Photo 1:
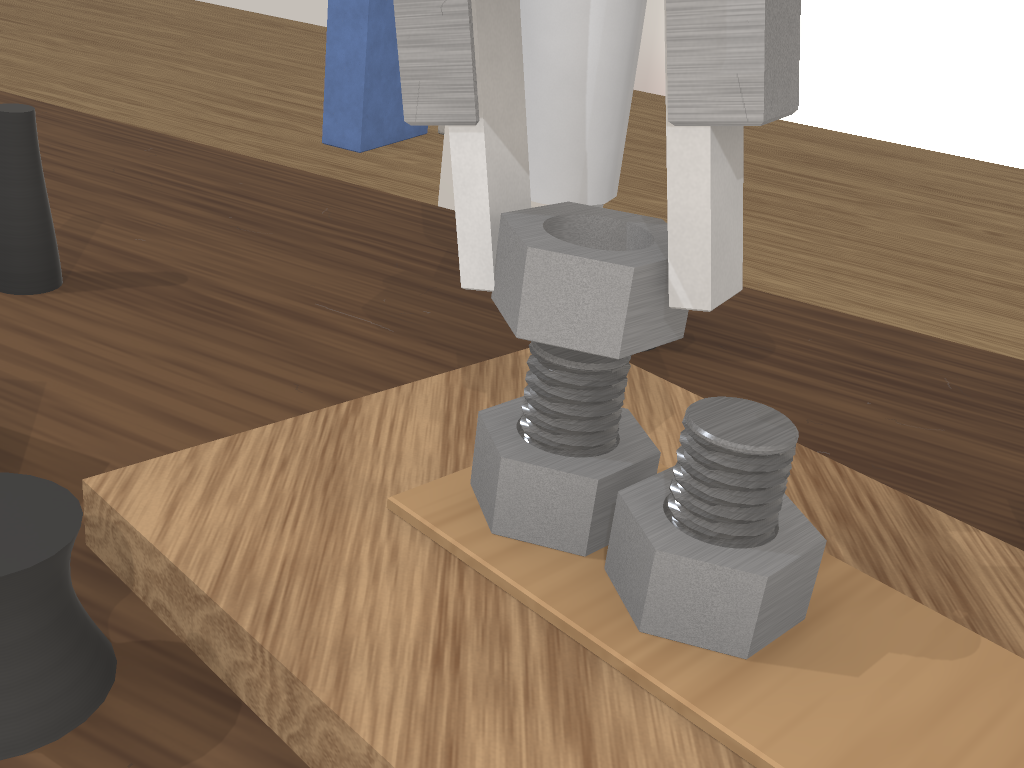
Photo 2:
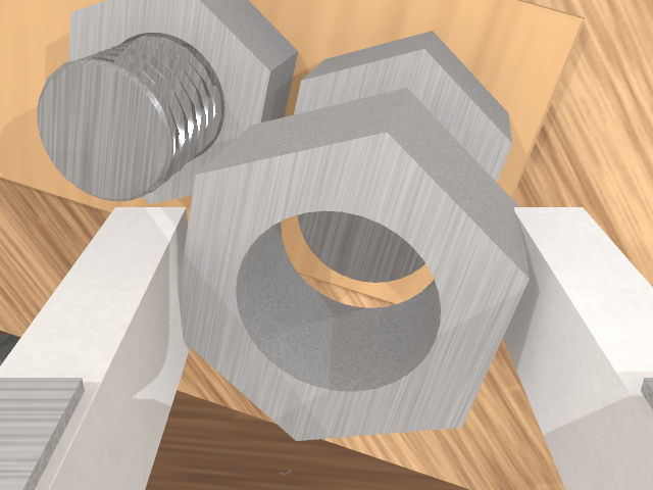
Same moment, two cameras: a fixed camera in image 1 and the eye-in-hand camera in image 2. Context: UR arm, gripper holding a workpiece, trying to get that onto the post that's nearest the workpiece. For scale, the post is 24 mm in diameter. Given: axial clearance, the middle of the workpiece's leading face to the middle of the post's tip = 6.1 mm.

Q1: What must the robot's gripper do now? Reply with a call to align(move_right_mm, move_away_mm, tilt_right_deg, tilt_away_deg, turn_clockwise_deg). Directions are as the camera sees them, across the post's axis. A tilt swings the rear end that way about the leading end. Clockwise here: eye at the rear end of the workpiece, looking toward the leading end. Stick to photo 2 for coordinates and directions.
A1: align(0.0, 0.1, 0, 0, 0)
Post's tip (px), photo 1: (581, 343)
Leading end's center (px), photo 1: (585, 318)
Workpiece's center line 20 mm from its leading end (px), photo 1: (598, 233)
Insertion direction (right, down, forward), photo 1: [-0.11, 0.90, 0.42]
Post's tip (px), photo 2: (369, 218)
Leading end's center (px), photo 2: (363, 234)
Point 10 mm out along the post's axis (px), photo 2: (358, 246)
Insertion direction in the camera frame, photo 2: [0.21, -0.43, 0.88]
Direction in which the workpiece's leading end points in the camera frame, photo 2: [0.21, -0.43, 0.88]
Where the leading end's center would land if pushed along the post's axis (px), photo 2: (369, 217)
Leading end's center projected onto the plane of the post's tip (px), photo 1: (581, 343)
